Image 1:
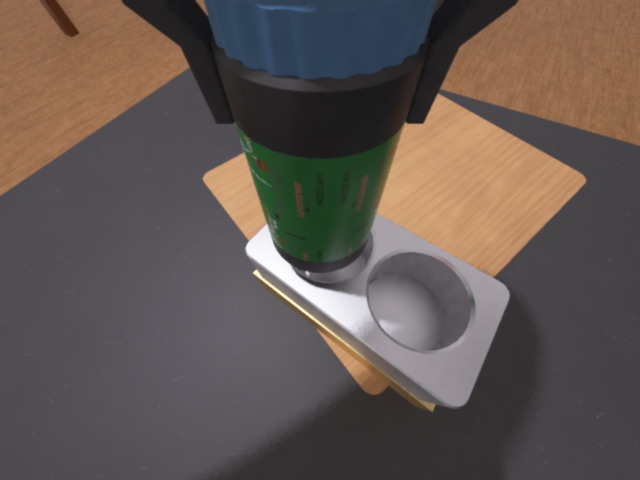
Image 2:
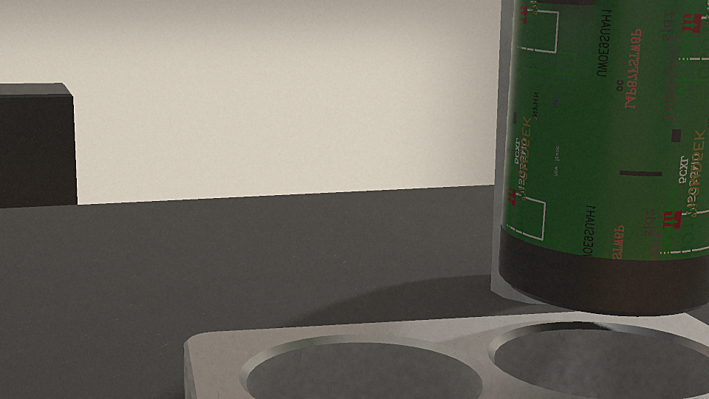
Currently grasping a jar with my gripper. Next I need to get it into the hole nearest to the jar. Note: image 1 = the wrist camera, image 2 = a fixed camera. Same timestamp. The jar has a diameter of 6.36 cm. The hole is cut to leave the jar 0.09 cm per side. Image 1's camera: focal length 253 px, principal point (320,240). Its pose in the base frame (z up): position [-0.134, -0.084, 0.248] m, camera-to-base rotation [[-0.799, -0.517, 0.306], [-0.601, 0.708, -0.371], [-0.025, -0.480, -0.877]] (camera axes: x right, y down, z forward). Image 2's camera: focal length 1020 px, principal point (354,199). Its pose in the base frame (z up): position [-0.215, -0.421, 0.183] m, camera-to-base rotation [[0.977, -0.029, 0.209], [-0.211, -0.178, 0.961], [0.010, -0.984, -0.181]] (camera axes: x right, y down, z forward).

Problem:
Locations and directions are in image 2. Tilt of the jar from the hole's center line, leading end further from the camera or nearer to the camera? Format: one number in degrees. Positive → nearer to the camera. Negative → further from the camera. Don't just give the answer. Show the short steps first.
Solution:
If it were straight, the jar would be seen about 76° from end-on
It's seen about 73° from end-on
Its top leans 76 - 73 = 3° nearer to the camera, so its leading end points further from the camera
Answer: -3
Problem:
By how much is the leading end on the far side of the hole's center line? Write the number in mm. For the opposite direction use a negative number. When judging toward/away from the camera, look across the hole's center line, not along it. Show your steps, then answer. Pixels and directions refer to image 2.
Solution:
Image 2: leading end at (606,282), hole at (607,356)
Image 1: leading end at (319,229), hole at (329,238)
Let g be the gap along the axis, d the offset away from image 2's camera, and s the offset to the right in image 2
s ≈ -1.4 mm
In image 2 it looks 21.7 mm out along the axis: 0.95 g + 0.32 d = 21.7
In image 1 it looks -6.2 mm across the axis (right is positive): -0.88 d - 0.47 s = -6.2
Solving: g = 20.2 mm, d = 7.8 mm
Answer: 7.8
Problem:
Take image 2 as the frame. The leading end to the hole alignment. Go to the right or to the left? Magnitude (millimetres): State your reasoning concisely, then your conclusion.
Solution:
Leading end at (606,282), hole at (607,356)
Gap along the axis ≈ 20.3 mm
Pushed straight in, it lands at (602,348)
Its miss has a component of 5.0 px to the left
Scale that way ≈ 3.49 px/mm
Offset = 5.0 / 3.49 = 1.4 mm
Answer: Right, 1.4 mm
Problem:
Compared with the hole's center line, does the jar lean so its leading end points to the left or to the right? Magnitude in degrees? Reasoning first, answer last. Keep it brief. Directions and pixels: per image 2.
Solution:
Leading end at (606,282)
50 mm back along its center line: (620,115)
If it were straight, that would be at (615,114)
The difference has a component of 4.8 px to the right
At about 3.6 px/mm, that's 4.8 / 3.6 = 1.3 mm
Its top leans asin(1.3 / 50) = 1° that way, so its leading end points to the left
Answer: Left, 1 degree
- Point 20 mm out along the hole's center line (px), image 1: (329,223)
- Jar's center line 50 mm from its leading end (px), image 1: (319,173)
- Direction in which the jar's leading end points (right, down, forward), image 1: [0.00, 0.52, 0.86]
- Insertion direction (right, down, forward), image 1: [0.03, 0.48, 0.88]
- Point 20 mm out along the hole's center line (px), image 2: (610,290)
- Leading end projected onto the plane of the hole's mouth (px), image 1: (320,244)
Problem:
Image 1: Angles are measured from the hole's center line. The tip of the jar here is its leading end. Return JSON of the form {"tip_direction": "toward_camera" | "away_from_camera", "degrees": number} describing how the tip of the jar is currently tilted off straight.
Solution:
{"tip_direction": "toward_camera", "degrees": 2}
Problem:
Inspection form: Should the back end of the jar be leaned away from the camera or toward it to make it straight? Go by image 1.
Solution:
The back end should be leaned 2° toward the camera.
